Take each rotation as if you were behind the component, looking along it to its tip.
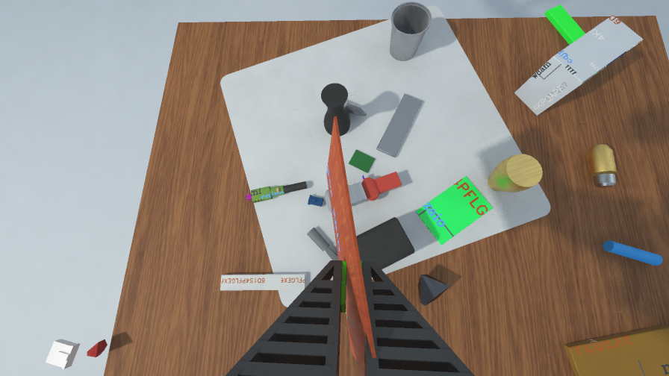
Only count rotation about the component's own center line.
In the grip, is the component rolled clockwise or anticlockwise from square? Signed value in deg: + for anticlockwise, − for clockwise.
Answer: -8
